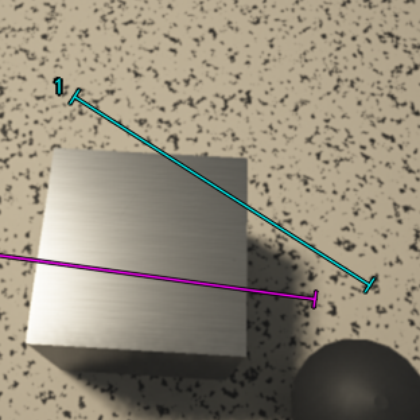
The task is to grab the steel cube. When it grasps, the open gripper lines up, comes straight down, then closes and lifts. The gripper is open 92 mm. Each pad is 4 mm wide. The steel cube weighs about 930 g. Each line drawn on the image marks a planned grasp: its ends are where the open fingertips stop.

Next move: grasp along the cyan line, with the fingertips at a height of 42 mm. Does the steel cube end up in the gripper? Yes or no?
No
